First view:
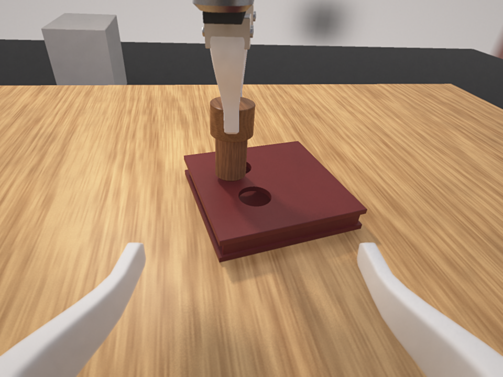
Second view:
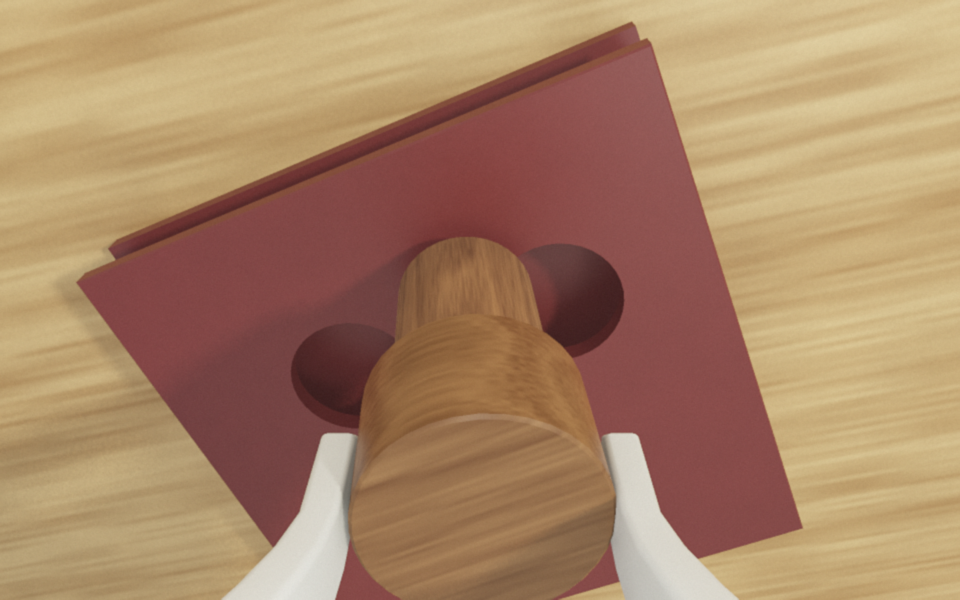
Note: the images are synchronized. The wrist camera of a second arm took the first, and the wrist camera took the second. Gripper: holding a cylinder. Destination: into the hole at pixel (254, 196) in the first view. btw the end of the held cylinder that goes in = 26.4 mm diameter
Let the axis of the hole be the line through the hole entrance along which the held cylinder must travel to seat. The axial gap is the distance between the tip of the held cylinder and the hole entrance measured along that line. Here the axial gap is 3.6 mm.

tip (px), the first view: (230, 174)
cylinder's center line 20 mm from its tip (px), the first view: (231, 153)
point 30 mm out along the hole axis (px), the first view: (257, 164)
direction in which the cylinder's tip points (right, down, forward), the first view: [-0.06, 0.84, 0.54]
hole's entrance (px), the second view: (354, 377)
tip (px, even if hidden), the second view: (465, 294)
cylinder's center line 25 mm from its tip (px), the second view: (470, 362)
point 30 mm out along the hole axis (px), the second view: (332, 470)
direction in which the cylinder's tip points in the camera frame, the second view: [-0.05, -0.48, 0.88]
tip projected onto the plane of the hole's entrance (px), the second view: (465, 285)
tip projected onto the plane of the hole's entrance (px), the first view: (230, 177)
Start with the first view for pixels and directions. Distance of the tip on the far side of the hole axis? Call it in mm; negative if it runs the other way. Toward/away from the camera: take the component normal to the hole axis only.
25
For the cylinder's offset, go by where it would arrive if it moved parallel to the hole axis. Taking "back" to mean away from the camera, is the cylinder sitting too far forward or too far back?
too far back
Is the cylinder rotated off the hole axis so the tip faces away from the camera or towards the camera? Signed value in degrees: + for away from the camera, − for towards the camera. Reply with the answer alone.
-3
